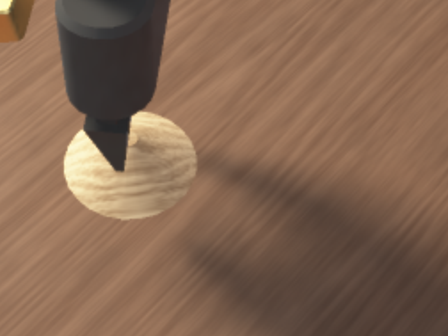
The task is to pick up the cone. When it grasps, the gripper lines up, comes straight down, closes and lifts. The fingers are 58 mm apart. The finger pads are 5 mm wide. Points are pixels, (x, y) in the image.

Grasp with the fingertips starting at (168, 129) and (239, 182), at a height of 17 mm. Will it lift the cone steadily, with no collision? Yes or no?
No
